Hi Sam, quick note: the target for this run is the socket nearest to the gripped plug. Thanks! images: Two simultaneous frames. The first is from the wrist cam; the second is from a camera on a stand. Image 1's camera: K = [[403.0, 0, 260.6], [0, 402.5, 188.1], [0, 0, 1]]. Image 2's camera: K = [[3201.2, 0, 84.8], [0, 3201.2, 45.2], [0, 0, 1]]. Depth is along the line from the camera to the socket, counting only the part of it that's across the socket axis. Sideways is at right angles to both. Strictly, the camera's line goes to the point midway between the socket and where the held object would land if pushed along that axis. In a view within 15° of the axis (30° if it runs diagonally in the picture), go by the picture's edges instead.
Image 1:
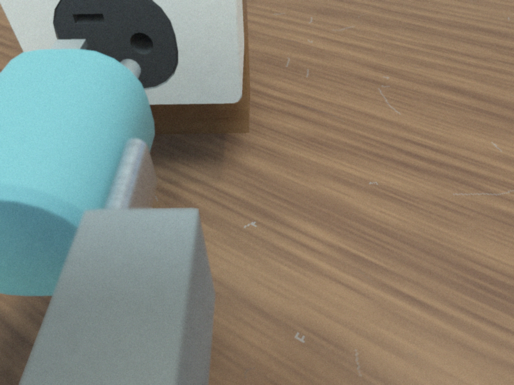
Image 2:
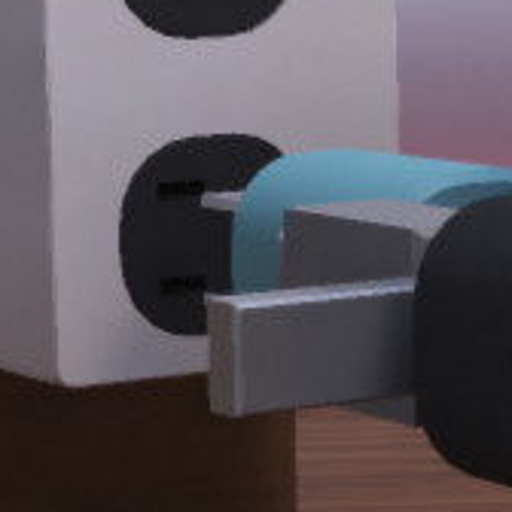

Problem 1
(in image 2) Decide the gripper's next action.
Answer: It's lined up and straight, so push it straight in.
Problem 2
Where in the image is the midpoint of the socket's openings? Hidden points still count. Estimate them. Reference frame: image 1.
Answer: (118, 43)
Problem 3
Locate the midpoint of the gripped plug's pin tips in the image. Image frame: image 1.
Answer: (105, 67)
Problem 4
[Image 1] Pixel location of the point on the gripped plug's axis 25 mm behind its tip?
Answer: (70, 138)
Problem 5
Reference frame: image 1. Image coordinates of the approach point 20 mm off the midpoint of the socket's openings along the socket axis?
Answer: (95, 89)
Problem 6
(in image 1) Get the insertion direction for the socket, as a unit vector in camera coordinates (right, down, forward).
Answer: [-0.01, -0.73, 0.68]
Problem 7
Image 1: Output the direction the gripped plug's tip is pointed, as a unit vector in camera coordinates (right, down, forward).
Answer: [0.00, -0.73, 0.68]
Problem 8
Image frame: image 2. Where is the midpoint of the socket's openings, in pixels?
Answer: (214, 234)
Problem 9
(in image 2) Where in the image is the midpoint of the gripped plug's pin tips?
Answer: (255, 243)
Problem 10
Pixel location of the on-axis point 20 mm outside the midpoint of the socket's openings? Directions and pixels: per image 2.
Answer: (295, 249)
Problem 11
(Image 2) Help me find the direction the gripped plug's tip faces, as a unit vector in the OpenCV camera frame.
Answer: [-0.48, -0.04, 0.88]
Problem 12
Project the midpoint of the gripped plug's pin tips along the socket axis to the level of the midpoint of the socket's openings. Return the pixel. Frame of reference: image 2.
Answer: (212, 236)
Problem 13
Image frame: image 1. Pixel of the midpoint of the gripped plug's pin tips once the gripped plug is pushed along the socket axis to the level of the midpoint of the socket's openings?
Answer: (116, 44)
